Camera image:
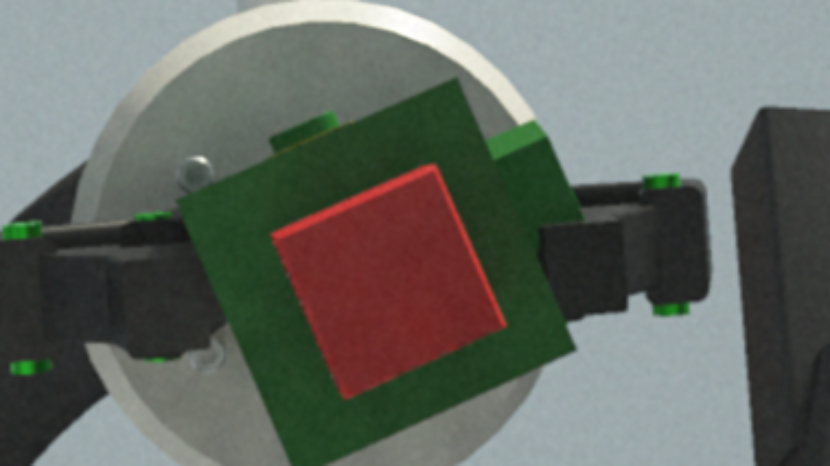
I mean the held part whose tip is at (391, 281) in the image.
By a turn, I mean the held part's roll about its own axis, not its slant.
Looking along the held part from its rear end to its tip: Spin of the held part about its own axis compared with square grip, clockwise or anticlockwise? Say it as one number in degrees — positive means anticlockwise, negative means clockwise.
-19.3
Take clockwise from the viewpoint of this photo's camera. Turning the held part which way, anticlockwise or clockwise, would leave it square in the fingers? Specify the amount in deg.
clockwise, 19.3°
